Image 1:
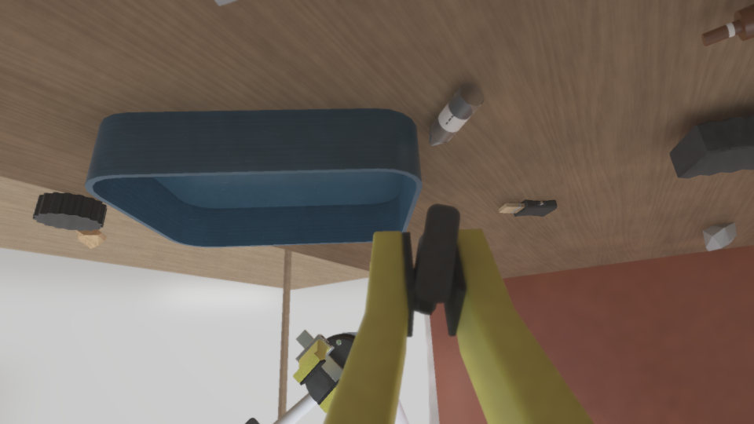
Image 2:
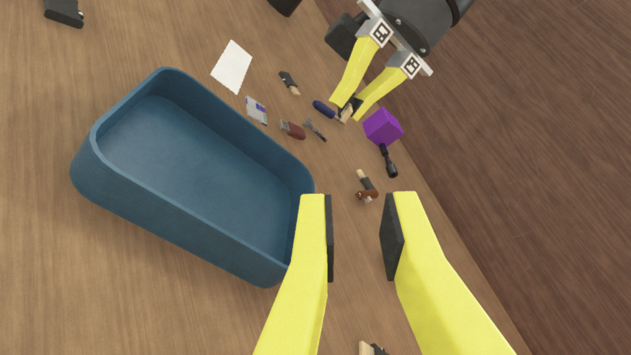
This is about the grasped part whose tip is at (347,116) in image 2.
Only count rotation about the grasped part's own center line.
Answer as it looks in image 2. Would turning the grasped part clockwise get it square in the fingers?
yes
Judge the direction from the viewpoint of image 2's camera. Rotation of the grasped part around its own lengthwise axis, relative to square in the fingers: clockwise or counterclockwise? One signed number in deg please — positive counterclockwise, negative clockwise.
12
